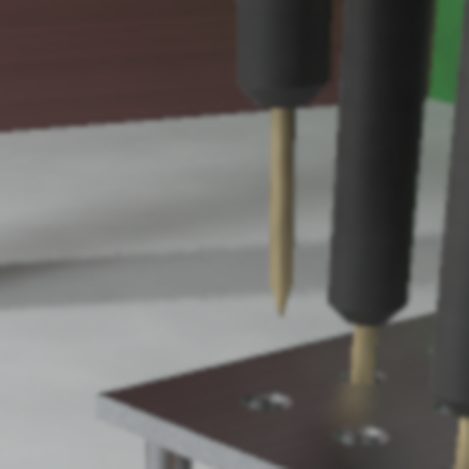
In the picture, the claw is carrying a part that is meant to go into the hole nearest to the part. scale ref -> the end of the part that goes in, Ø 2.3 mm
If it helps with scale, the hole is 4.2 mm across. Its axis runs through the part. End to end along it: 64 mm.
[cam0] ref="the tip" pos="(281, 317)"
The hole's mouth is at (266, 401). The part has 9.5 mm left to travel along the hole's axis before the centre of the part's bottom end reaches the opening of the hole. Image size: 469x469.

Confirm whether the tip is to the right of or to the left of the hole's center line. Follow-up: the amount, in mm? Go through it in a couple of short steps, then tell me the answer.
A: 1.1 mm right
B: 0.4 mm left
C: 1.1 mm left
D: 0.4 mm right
Tip at (281, 317), hole at (266, 401)
Gap along the axis ≈ 9.5 mm
Pushed straight in, it lands at (276, 411)
Its miss has a component of 11.3 px to the right
Scale that way ≈ 10.0 px/mm
Offset = 11.3 / 10.0 = 1.1 mm
Answer: A

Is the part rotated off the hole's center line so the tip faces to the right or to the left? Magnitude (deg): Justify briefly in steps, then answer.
Tip at (281, 317)
20 mm back along its center line: (283, 98)
If it were straight, that would be at (291, 98)
The difference has a component of 7.6 px to the left
At about 11.1 px/mm, that's 7.6 / 11.1 = 0.7 mm
Its rear end leans asin(0.7 / 20) = 2° that way, so its tip points to the right
Answer: Right, 2°

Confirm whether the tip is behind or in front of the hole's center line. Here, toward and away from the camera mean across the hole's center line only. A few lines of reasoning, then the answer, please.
Tip at (281, 317), hole at (266, 401)
Gap along the axis ≈ 9.5 mm
Pushed straight in, it lands at (276, 411)
Its miss has a component of 9.8 px toward the viewer
Scale that way ≈ 3.13 px/mm
Offset = 9.8 / 3.13 = 3.1 mm
Answer: In front

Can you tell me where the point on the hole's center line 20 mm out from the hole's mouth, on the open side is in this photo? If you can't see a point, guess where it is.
(274, 198)

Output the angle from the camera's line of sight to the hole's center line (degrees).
72°

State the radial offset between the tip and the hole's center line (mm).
3.3 mm
